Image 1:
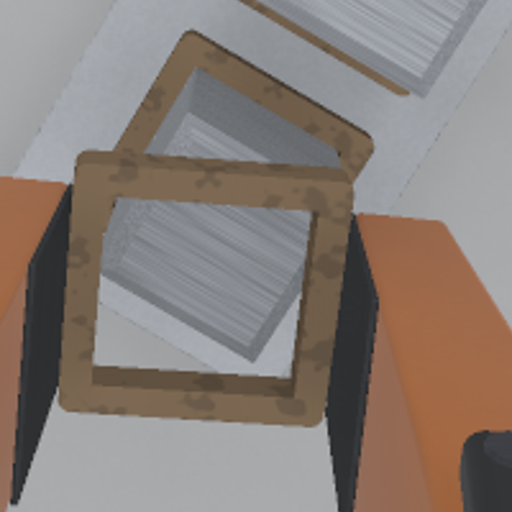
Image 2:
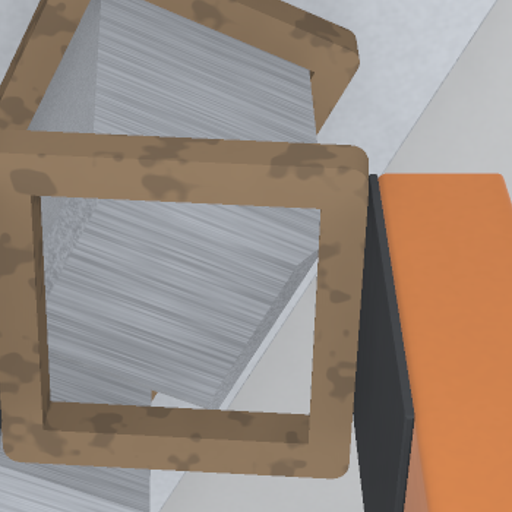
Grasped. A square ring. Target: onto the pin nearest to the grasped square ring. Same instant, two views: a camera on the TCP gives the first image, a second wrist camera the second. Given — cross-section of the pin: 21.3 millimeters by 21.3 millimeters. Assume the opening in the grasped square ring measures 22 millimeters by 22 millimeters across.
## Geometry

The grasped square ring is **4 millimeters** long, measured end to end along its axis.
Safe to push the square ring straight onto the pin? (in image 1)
Not yet. Swing the square ring's tail end 5° left and 7° to the near side, pivoting on its leading end. Twist it 25° clockwise, as seen from its tail end. Move the square ring 1.9 mm right and 3.3 mm to the near side. Then push it straight on.

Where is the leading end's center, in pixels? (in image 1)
[201, 281]

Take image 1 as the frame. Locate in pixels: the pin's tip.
[221, 245]

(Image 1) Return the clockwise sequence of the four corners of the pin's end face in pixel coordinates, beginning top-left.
[193, 140], [329, 220], [247, 347], [114, 269]

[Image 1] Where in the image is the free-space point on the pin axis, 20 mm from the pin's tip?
[217, 308]

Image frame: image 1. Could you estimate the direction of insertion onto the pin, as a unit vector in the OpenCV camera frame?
[0.06, -0.17, 0.98]

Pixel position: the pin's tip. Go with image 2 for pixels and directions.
[158, 304]

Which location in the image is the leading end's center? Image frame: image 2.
[179, 297]

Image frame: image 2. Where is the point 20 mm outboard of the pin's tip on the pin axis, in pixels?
[157, 472]

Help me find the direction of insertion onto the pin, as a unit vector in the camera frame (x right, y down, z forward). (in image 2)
[-0.03, -0.67, 0.75]

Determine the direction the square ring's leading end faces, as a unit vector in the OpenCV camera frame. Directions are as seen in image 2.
[0.06, -0.57, 0.82]

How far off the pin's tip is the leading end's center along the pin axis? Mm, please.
3.2 mm

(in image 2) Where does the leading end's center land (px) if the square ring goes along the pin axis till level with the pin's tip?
[179, 272]

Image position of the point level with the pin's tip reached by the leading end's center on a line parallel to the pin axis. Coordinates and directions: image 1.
[202, 272]
